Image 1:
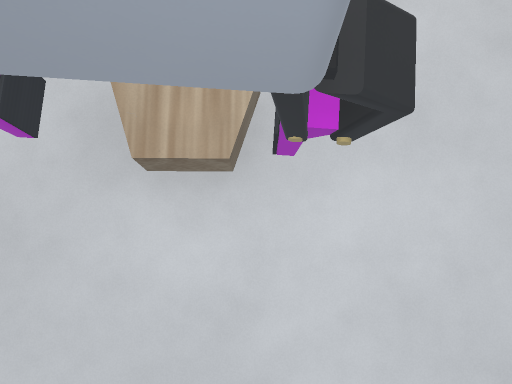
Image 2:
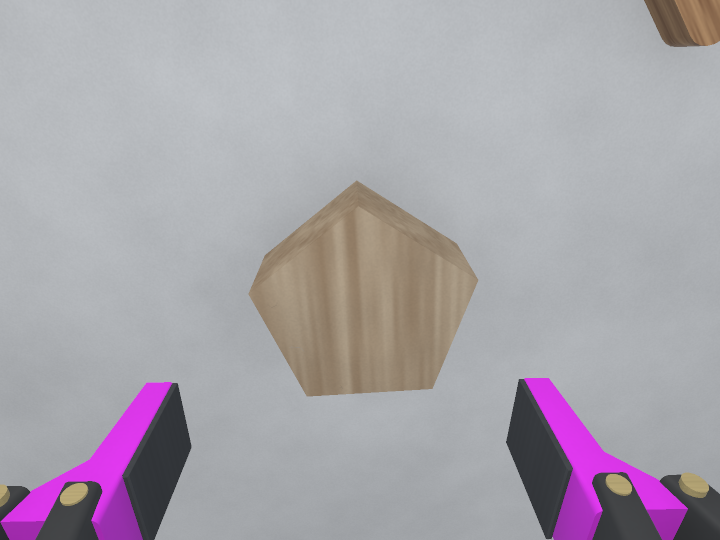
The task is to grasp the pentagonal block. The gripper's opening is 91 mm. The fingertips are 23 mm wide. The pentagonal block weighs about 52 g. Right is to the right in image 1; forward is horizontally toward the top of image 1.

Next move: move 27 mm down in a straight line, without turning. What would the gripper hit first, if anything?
Nothing
